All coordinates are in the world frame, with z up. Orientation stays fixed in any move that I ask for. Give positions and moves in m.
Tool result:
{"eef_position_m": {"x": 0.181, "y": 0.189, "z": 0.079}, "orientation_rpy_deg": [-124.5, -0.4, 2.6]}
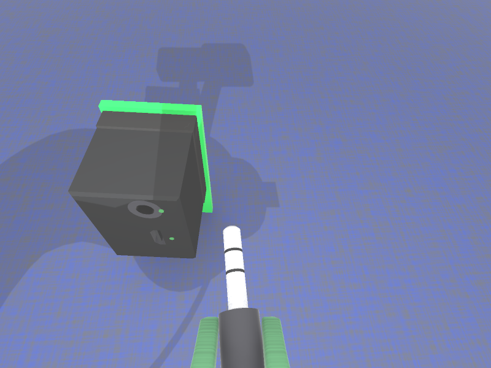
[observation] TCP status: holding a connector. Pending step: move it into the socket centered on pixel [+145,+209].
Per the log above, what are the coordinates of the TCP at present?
{"x": 0.181, "y": 0.189, "z": 0.079}
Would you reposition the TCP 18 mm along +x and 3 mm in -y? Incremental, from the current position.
{"x": 0.018, "y": -0.003, "z": 0.000}
